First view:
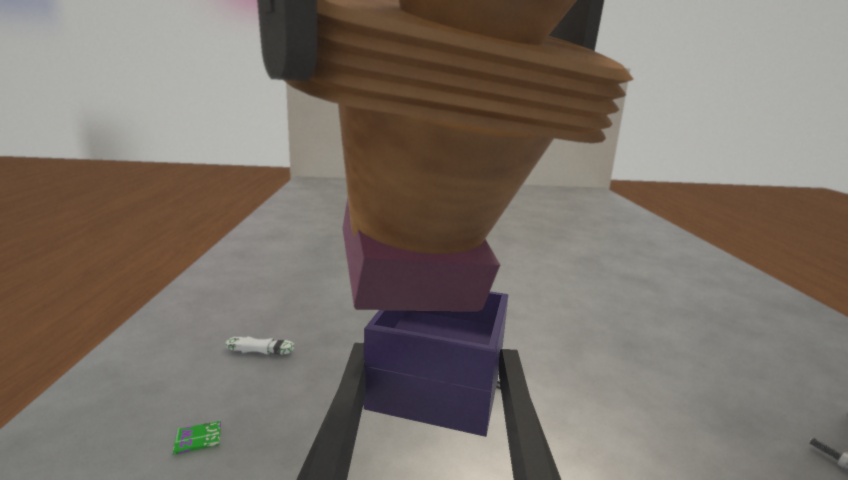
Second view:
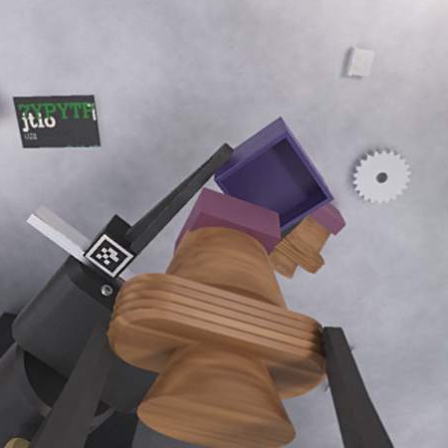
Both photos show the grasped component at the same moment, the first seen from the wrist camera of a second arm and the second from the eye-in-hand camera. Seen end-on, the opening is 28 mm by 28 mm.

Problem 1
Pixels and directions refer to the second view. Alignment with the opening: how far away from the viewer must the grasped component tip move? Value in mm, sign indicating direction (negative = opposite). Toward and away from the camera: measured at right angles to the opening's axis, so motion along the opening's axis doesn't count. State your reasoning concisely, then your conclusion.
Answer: The second view: tip at (225, 225), opening at (274, 189)
The first view: tip at (406, 270), opening at (442, 308)
Let g be the gap along the axis, d the offset away from the second view's camera, and s the offset to the right in the second view
s ≈ -18.0 mm
In the second view it looks 8.1 mm out along the axis: 0.36 g + 0.92 d + 0.14 s = 8.1
In the first view it looks 7.6 mm out along the axis: 0.89 g - 0.3 d + 0.34 s = 7.6
Solving: g = 17.1 mm, d = 4.9 mm
=> -4.9
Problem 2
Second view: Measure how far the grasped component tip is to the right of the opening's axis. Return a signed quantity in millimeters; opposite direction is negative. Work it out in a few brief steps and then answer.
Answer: Tip at (225, 225), opening at (274, 189)
Gap along the axis ≈ 17.0 mm
Pushed straight in, it lands at (226, 206)
Its miss has a component of 49.2 px to the left
Scale that way ≈ 2.74 px/mm
Offset = 49.2 / 2.74 = 18.0 mm
=> -18.0
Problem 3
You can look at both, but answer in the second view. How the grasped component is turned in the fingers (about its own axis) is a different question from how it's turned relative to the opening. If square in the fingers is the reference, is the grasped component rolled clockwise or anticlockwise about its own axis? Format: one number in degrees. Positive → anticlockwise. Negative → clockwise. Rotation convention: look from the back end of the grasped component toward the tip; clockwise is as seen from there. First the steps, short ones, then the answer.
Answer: Across its tip, its midline runs from (190, 214) to (258, 236)
Square in the fingers, that would run from (188, 224) to (262, 227)
So it's rolled about 21° clockwise
=> -21
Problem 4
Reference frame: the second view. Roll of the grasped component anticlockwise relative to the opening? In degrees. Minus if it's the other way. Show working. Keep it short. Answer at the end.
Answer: Across its tip, its midline runs from (190, 214) to (258, 236)
Matched to the opening, that would run from (202, 202) to (246, 247)
So it's rolled about 30° anticlockwise
=> 30
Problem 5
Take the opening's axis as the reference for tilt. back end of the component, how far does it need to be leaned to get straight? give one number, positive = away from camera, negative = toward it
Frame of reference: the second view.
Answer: -18°
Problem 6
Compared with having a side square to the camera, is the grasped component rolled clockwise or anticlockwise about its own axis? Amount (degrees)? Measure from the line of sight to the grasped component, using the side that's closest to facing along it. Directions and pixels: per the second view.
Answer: clockwise, 22 degrees
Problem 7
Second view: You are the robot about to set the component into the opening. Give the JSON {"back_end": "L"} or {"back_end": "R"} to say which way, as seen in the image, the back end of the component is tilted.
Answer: {"back_end": "L"}
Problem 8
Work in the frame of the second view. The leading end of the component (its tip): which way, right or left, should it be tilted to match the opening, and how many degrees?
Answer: Left, 2°
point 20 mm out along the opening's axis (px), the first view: (447, 236)
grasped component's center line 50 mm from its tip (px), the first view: (472, 28)
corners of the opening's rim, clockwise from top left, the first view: (407, 280), (501, 295), (488, 345), (373, 324)
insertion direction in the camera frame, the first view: [-0.05, 0.95, 0.31]
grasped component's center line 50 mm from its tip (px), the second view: (220, 361)
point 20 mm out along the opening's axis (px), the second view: (279, 211)
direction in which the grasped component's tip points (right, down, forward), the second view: [0.04, -0.65, 0.76]
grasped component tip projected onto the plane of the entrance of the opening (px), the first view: (404, 339)
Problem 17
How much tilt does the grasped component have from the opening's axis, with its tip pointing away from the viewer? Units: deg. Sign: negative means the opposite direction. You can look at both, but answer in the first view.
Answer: 14
